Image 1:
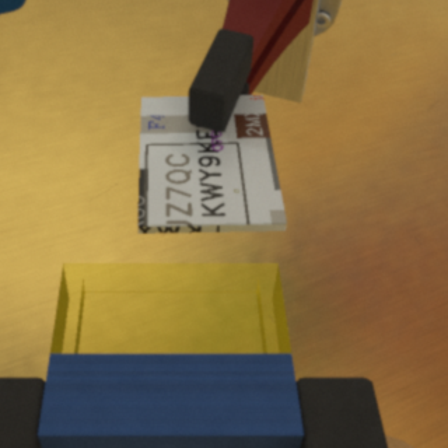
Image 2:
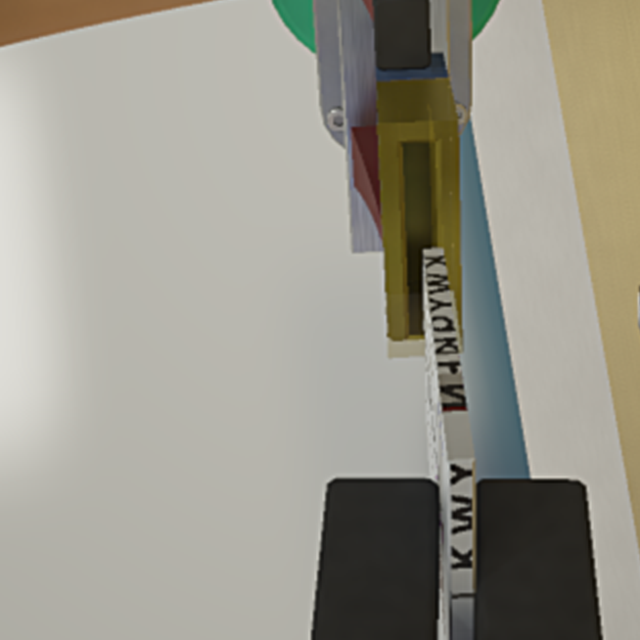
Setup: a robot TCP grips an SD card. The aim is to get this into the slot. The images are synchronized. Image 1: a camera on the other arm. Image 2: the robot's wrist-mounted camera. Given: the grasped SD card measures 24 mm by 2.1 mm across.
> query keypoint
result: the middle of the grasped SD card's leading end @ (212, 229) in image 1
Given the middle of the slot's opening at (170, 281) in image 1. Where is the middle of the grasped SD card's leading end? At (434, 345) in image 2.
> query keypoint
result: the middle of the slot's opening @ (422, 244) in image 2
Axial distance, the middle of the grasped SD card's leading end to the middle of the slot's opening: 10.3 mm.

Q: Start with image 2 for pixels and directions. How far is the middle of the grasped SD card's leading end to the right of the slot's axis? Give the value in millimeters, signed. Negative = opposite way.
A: +0.1

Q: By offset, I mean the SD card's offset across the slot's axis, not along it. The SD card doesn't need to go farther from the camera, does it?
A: No, it doesn't.

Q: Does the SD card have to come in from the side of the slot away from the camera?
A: Yes

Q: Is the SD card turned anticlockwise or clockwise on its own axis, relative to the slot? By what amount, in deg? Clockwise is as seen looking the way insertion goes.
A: Clockwise, 0.6°

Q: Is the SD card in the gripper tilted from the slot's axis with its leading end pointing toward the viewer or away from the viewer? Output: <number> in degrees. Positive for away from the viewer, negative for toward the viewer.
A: +0.8

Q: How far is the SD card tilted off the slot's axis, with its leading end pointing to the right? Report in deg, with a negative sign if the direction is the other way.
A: 0.0
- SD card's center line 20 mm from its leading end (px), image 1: (205, 142)
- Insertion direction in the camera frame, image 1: [0.00, 0.63, -0.78]
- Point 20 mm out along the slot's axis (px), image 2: (433, 347)
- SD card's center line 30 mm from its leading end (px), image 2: (459, 565)
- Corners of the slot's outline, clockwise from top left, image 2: (402, 145), (435, 143), (440, 336), (409, 338)
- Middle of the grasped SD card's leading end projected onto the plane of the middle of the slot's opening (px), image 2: (428, 293)
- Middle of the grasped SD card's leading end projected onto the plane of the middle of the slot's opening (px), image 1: (215, 284)

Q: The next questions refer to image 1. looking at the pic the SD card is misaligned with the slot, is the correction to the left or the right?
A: to the left
